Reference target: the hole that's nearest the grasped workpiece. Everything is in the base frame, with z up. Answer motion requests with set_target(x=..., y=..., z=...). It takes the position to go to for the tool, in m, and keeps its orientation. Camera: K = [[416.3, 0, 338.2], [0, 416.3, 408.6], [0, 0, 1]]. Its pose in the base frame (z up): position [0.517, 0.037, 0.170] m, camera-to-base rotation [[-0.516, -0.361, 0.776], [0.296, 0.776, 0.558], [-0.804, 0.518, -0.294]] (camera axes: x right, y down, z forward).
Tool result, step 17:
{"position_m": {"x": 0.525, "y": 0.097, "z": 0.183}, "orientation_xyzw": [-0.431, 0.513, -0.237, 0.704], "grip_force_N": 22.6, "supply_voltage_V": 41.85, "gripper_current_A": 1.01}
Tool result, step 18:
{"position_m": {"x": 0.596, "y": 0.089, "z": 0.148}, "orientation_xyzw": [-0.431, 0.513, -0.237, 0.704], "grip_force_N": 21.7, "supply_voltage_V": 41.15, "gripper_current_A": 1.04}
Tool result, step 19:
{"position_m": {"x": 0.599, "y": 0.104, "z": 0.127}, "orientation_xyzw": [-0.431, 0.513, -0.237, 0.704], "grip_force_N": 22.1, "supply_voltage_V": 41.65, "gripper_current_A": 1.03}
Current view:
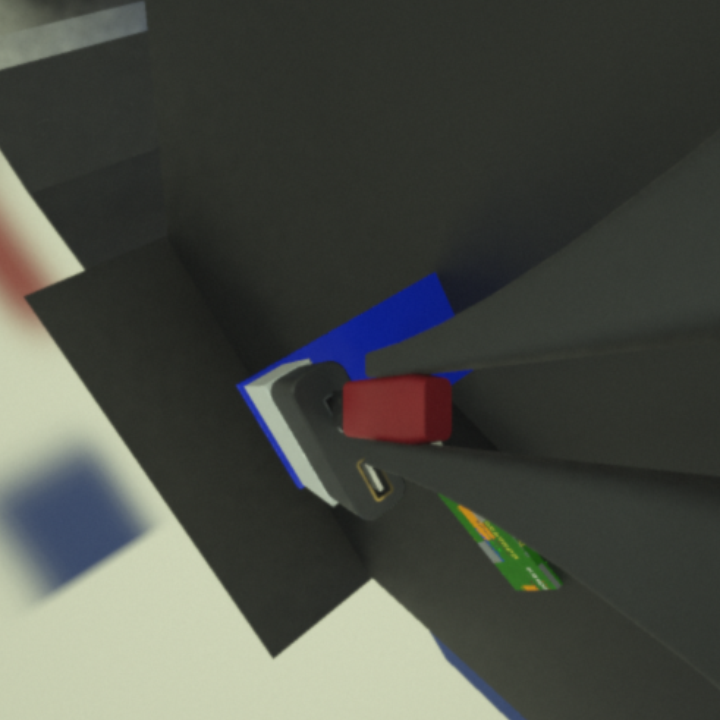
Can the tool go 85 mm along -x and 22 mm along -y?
set_target(x=0.514, y=0.082, z=0.127)
